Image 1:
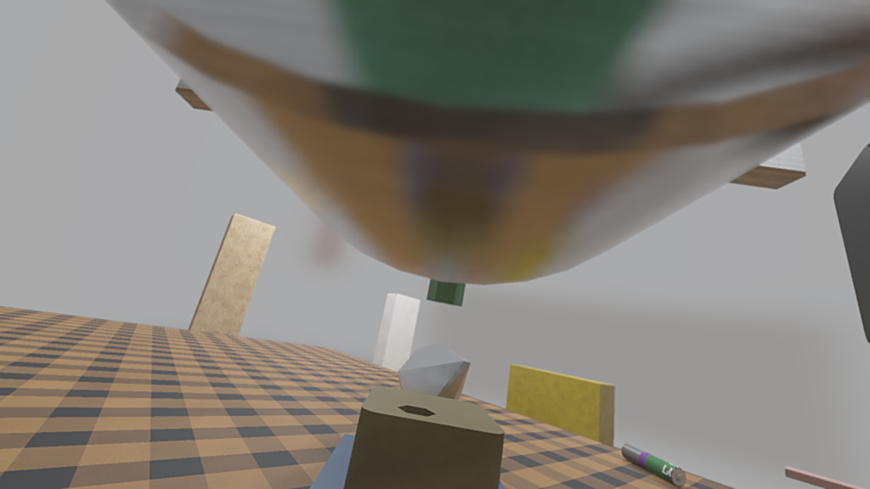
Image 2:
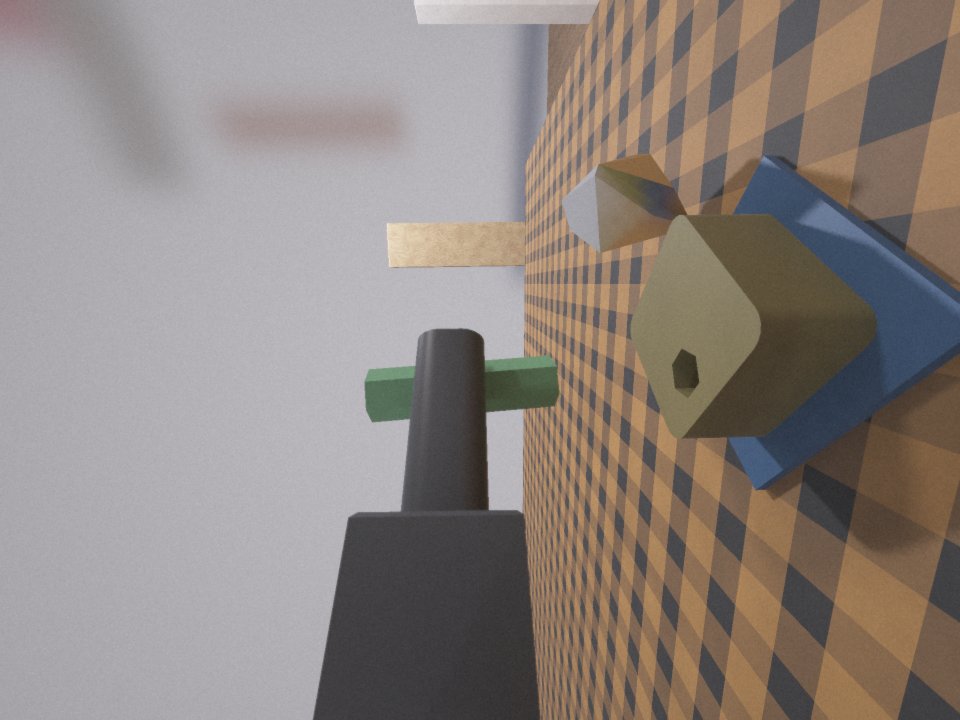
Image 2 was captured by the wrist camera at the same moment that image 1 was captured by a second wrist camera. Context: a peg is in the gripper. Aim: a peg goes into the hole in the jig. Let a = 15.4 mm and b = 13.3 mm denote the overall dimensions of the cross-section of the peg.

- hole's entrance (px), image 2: [684, 373]
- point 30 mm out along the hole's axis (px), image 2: [590, 374]
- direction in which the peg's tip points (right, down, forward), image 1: [-0.19, 0.96, -0.20]
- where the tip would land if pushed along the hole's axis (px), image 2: [694, 377]
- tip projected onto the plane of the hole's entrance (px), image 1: [425, 414]
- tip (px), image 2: [552, 380]
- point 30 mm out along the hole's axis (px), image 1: [430, 333]
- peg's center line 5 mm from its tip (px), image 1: [446, 291]
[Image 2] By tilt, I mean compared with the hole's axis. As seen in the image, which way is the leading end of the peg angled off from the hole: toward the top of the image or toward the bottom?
top
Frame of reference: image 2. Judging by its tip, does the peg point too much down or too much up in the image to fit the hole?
up
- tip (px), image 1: [444, 303]
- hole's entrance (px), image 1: [416, 410]
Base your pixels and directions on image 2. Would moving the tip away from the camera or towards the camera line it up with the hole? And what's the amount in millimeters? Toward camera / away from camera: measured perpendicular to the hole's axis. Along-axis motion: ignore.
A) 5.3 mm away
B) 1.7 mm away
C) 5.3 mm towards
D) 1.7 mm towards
A
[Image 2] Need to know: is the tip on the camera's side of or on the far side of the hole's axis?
camera's side
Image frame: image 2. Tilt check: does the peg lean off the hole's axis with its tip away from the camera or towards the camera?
away
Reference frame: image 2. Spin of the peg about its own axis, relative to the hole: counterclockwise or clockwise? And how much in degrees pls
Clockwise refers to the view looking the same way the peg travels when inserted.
6.0° clockwise
